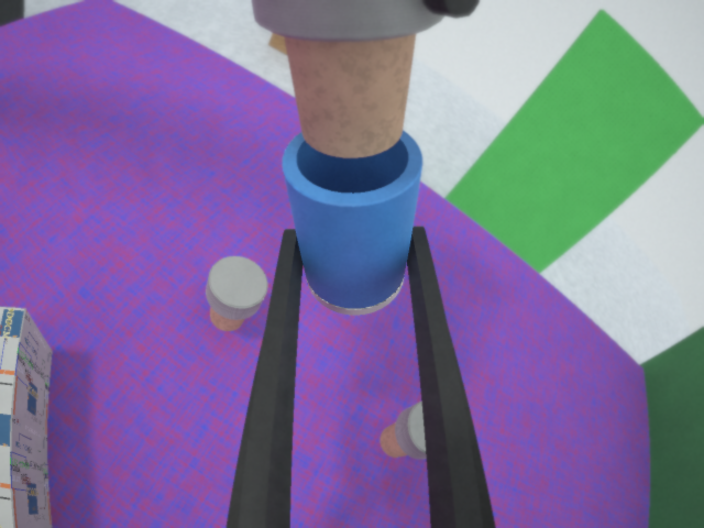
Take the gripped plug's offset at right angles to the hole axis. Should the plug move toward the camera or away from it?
toward
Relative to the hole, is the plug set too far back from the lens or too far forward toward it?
Too far back from the lens, 4.9 mm.
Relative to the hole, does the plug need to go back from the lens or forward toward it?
Forward toward the lens, 4.9 mm.
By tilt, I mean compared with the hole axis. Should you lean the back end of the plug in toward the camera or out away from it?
away
